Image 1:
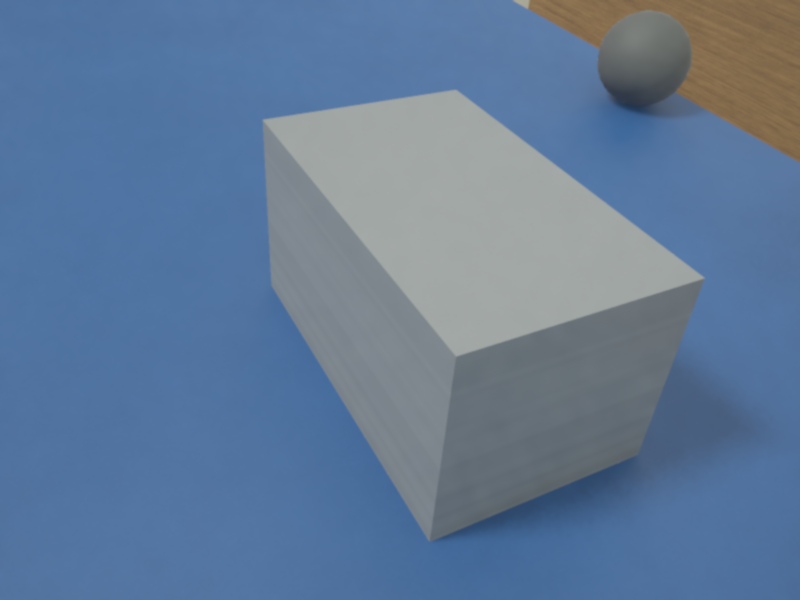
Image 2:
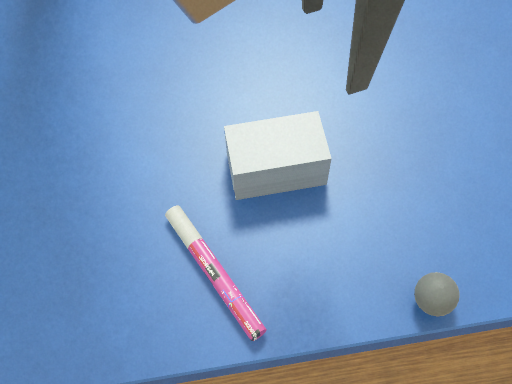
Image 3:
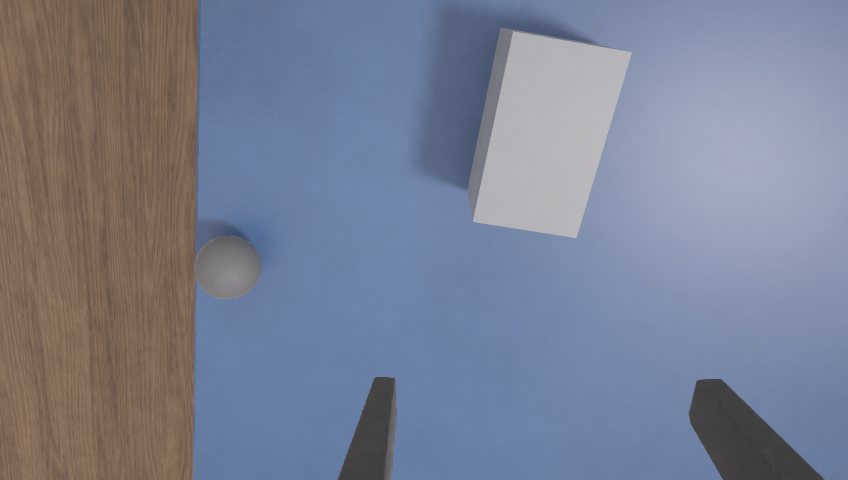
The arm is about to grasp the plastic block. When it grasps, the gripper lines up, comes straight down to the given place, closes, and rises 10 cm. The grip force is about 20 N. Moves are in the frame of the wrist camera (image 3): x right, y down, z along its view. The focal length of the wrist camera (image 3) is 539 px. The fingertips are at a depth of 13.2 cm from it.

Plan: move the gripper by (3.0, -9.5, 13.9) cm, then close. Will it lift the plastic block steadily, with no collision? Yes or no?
Yes

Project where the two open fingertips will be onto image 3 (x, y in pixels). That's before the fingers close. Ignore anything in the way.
(469, 126) and (613, 126)

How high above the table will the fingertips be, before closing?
2.3 cm

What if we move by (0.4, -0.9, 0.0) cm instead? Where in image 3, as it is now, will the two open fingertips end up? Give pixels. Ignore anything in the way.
(412, 360) and (708, 361)

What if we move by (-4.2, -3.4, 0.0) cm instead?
(226, 257) and (521, 258)
